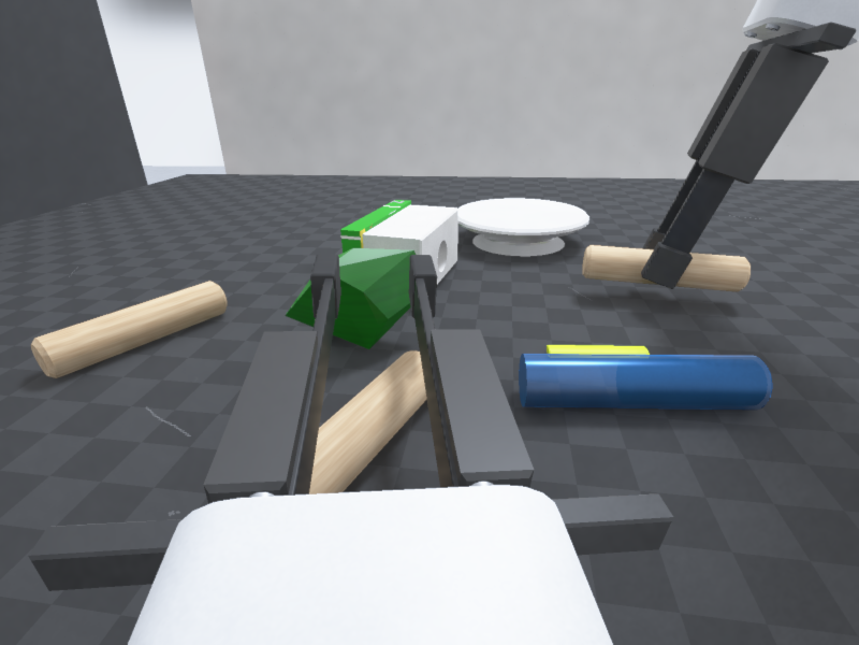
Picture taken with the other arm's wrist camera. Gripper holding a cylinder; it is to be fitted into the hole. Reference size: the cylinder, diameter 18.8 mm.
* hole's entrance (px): (442, 256)
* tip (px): (584, 261)
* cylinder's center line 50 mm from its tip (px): (679, 269)
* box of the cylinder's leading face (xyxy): [582, 248, 586, 274]
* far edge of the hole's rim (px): (446, 256)
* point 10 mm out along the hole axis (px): (458, 257)
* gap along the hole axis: 82.4 mm
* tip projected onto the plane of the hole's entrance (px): (445, 249)
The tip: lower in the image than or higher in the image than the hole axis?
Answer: higher
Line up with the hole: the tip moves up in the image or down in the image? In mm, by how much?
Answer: down, 4.4 mm
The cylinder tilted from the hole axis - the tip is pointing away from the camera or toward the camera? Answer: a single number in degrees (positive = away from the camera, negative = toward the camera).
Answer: -6
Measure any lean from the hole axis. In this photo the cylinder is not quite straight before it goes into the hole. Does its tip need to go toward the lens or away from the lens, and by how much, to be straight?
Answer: Away from the lens, 6°
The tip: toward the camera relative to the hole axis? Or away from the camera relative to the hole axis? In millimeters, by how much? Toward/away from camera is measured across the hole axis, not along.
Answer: Can't tell exactly from this view: somewhere between 2.0 mm away and 12.0 mm away. A closer look or another angle would help.
